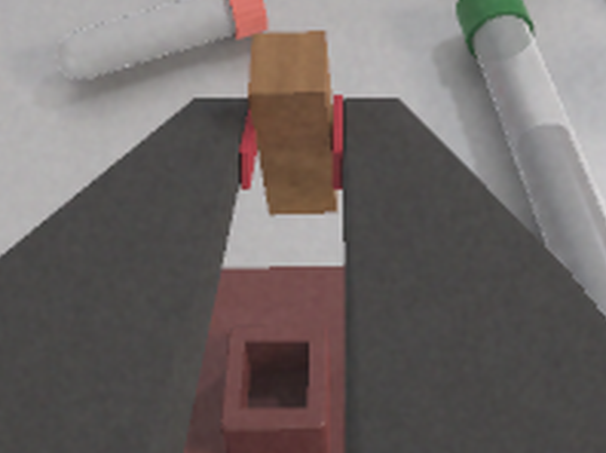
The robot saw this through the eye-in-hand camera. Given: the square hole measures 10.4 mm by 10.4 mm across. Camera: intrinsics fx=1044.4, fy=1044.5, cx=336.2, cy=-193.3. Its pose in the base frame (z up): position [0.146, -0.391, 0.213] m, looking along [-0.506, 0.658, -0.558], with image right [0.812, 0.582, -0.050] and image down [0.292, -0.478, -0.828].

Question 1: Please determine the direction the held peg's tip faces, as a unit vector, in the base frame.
[-0.03, 0.06, -1.00]
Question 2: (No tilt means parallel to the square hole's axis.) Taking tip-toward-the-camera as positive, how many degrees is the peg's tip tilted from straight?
-4 degrees
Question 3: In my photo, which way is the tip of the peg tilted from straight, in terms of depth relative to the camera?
Away from the camera
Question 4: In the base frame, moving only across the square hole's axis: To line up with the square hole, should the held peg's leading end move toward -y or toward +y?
-y
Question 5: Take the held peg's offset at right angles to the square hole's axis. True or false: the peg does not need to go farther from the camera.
True
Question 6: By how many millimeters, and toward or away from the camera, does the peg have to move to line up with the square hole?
6.6 mm toward the camera.
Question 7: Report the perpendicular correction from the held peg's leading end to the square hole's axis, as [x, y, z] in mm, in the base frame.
[-1.0, -10.2, 0.0]
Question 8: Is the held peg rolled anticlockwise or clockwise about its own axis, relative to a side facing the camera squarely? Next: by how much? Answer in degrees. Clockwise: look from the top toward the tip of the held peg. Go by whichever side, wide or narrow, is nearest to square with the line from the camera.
clockwise, 8°
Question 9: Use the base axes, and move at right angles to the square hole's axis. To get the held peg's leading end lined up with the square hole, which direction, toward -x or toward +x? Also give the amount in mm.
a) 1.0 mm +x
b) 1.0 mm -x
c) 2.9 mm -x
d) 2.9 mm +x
b
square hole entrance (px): [275, 373]
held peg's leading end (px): [304, 183]
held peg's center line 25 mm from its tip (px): [289, 72]
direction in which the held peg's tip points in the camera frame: [0.06, 0.79, 0.61]
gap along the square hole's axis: 36.5 mm
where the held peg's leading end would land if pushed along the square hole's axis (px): [319, 324]
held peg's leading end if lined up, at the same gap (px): [253, 233]
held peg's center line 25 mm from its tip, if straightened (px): [291, 61]
